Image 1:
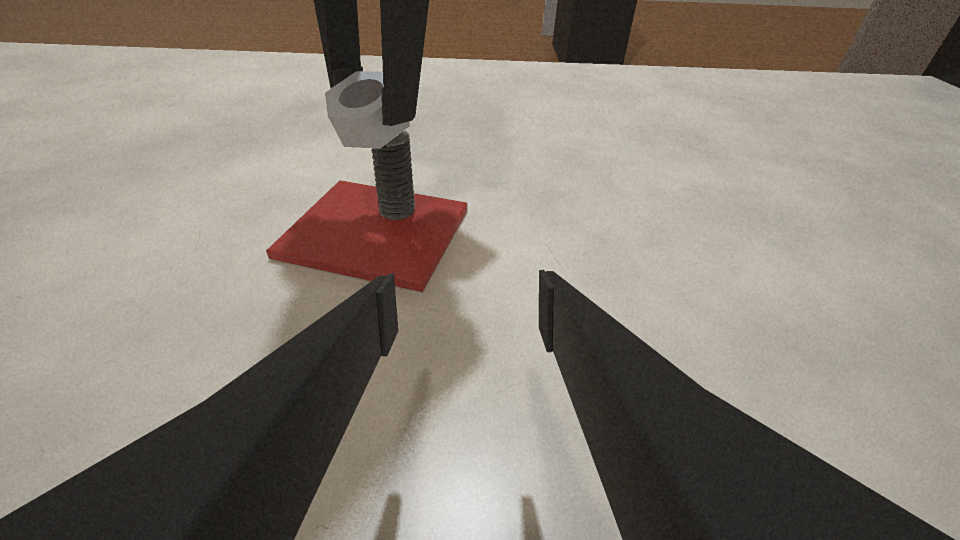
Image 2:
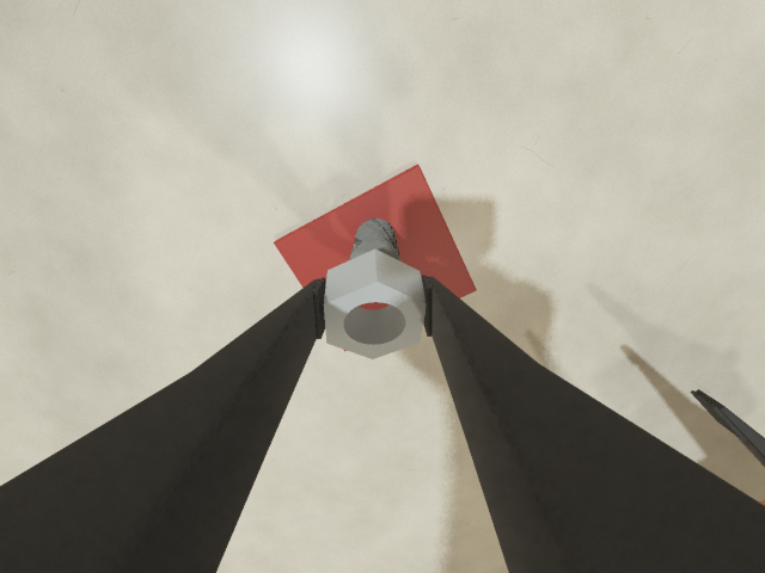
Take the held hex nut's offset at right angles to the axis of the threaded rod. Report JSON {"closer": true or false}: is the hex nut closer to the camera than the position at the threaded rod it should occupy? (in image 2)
{"closer": false}
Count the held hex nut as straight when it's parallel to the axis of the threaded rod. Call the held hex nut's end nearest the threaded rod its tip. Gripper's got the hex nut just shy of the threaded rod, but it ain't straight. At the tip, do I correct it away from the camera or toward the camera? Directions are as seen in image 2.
Away
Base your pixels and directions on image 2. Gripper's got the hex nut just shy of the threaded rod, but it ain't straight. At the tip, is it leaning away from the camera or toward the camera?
Toward
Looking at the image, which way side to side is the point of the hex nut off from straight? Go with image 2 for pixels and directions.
Left
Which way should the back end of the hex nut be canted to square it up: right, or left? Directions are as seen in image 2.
It should be canted left.
